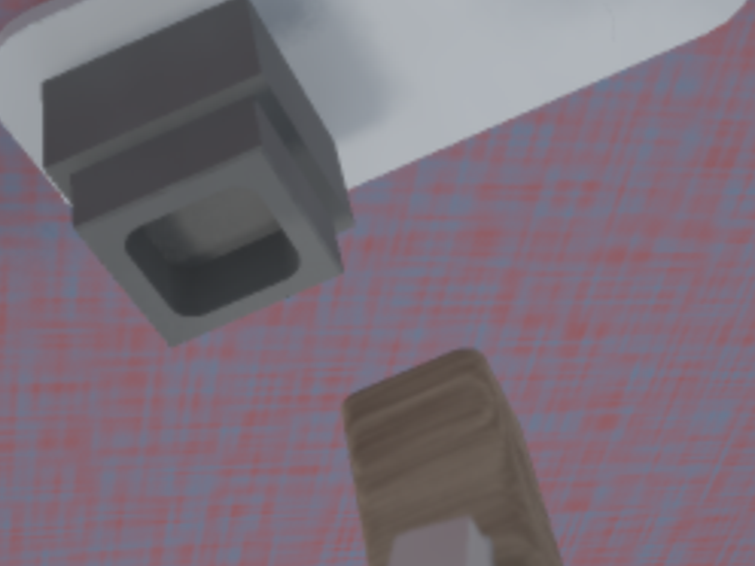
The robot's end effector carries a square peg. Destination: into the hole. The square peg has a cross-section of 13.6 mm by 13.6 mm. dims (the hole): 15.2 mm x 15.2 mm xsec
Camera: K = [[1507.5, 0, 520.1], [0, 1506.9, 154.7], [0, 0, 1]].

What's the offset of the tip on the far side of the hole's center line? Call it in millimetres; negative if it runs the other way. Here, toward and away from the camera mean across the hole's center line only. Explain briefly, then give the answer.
Tip at (433, 419), hole at (214, 254)
Gap along the axis ≈ 31.9 mm
Pushed straight in, it lands at (371, 189)
Its miss has a component of 31.5 px to the near side
Scale that way ≈ 6.95 px/mm
Offset = 31.5 / 6.95 = 4.5 mm
Final answer: -4.5
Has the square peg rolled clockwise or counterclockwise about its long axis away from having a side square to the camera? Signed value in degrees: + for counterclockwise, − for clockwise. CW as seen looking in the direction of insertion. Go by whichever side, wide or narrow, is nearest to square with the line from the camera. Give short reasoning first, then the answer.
Across its tip, its midline runs from (363, 448) to (502, 390)
Square to the camera, that would run from (359, 438) to (506, 400)
So it's rolled about 12° counterclockwise
Final answer: 12
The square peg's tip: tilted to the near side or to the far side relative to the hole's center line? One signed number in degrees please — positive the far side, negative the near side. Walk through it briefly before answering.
If it were straight, the square peg would be seen about 51° from end-on
It's seen about 45° from end-on
Its back end leans 51 - 45 = 6° to the near side, so its tip points to the far side
Final answer: 6
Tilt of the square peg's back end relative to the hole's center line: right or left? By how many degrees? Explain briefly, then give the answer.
Tip at (433, 419)
10 mm back along its center line: (453, 502)
If it were straight, that would be at (456, 508)
The difference has a component of 2.9 px left
At about 11.8 px/mm, that's 2.9 / 11.8 = 0.2 mm
Its back end leans asin(0.2 / 10) = 1° that way, so its tip points right
Final answer: Left, 1°
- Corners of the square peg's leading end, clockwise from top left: (333, 401), (476, 340), (527, 437), (392, 493)
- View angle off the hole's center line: 43°
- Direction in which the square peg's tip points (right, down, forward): [-0.22, -0.56, 0.80]
